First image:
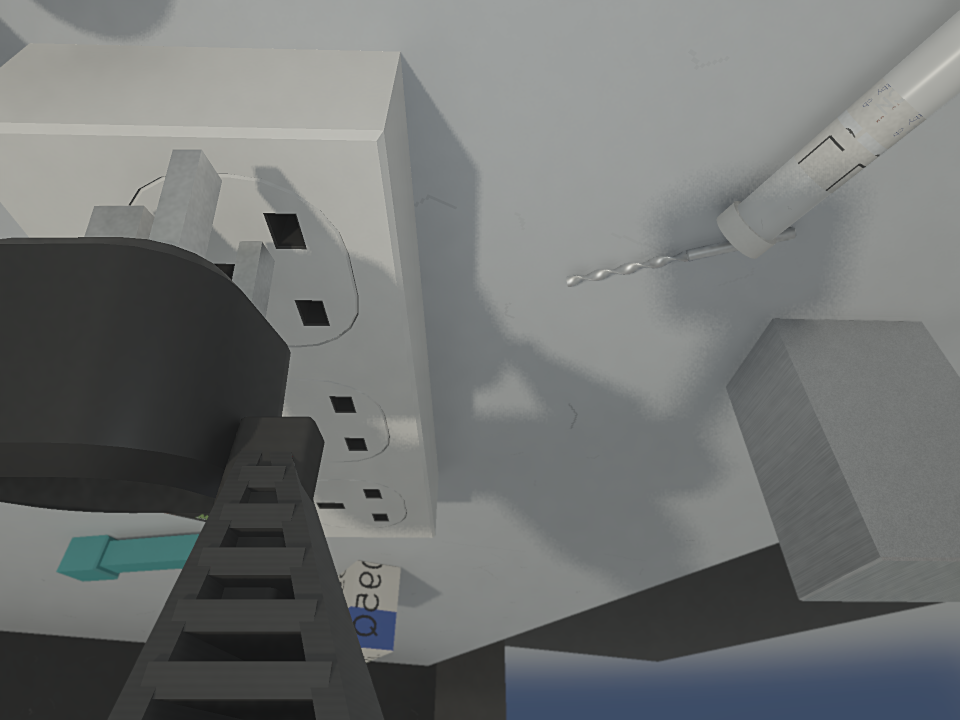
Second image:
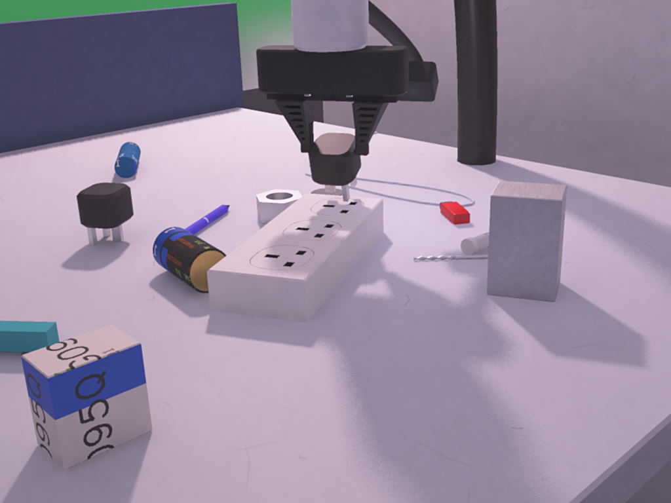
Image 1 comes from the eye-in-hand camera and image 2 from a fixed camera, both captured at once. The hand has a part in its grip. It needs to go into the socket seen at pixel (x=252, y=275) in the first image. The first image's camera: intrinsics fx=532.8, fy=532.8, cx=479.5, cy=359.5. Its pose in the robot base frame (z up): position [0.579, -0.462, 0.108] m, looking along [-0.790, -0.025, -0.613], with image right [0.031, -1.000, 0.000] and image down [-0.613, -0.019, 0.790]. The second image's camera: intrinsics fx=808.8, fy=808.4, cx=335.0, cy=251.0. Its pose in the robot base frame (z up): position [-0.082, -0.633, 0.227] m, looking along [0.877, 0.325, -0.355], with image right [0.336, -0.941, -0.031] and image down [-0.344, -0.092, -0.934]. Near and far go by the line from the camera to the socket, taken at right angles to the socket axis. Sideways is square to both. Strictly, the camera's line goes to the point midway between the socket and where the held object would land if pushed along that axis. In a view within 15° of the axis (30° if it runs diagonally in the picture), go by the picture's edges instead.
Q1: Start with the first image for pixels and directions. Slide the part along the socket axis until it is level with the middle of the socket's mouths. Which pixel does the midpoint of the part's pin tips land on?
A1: (186, 188)

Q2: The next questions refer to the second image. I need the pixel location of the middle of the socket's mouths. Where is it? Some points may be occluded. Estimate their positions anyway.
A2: (337, 206)

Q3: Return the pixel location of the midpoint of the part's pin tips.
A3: (339, 191)

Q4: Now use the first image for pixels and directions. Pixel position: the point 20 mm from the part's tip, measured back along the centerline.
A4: (145, 321)

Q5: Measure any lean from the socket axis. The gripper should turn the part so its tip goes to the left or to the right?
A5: So the tip goes to the right.

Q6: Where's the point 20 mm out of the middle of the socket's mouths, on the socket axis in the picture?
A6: (222, 353)

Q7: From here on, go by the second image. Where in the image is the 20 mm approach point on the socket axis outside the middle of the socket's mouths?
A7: (336, 182)

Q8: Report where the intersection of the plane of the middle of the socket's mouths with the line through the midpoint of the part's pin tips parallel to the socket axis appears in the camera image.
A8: (339, 199)

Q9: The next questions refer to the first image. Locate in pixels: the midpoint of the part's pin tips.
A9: (173, 211)

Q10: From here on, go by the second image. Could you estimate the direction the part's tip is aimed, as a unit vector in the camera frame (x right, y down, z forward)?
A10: [0.11, 0.80, 0.59]

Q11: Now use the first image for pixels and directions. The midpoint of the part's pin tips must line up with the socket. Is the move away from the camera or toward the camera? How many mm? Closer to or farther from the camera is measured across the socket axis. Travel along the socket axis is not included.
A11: away, 13.3 mm

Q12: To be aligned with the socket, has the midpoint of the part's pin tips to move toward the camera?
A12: no

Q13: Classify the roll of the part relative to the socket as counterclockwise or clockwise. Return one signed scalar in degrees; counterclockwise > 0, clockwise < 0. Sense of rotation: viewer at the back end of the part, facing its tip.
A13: +1

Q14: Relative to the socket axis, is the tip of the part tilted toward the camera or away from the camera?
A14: toward

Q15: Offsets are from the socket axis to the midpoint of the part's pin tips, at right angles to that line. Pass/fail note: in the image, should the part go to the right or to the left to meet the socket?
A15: To the right

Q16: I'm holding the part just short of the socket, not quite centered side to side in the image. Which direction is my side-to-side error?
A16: Leftward.

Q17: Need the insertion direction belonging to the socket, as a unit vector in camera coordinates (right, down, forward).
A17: [0.00, -0.79, 0.61]

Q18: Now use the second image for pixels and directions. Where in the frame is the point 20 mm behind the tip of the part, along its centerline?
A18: (336, 171)

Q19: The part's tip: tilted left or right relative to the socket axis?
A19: right
